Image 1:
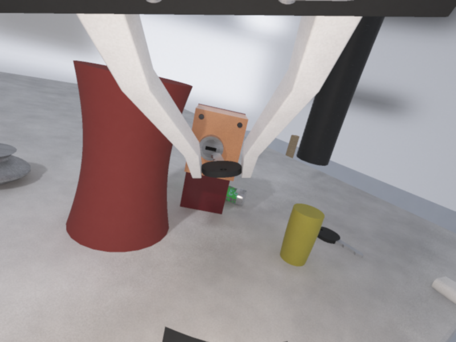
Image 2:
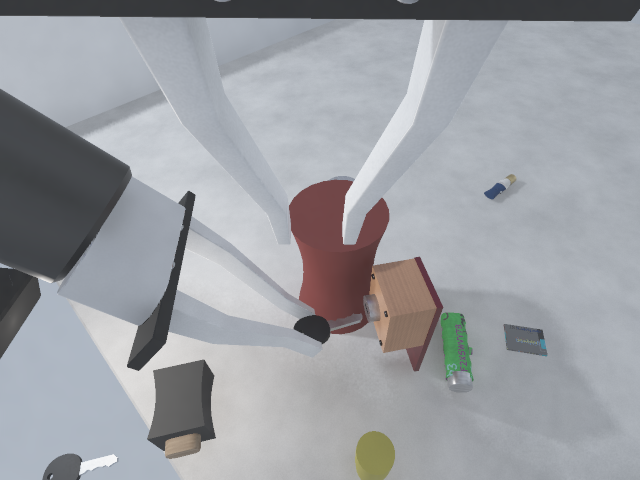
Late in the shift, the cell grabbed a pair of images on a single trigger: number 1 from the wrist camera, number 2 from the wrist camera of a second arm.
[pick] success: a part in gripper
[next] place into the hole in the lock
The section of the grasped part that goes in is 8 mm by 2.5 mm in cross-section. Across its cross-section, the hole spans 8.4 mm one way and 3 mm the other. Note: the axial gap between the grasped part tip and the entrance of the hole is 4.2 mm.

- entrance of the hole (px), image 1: [210, 148]
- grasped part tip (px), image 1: [214, 154]
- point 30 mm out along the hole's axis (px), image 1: [209, 159]
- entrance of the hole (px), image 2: [366, 309]
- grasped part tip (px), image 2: [361, 316]
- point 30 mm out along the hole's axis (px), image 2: [325, 316]
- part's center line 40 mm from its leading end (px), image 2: [308, 331]
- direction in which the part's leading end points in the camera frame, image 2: [0.95, -0.22, 0.23]
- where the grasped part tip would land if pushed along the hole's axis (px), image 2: [367, 314]
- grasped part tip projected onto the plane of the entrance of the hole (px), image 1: [214, 152]
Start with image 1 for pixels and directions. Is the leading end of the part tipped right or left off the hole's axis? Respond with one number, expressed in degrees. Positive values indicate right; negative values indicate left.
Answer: -8
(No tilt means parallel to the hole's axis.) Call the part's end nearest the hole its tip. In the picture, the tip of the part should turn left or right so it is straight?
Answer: right
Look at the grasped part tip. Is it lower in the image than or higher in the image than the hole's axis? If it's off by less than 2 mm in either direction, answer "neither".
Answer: lower
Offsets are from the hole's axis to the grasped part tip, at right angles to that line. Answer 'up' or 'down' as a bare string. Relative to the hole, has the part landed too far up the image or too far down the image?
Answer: down
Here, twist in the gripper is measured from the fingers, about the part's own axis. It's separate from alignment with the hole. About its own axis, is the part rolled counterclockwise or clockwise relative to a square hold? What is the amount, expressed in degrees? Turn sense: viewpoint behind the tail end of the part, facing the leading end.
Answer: 0 deg
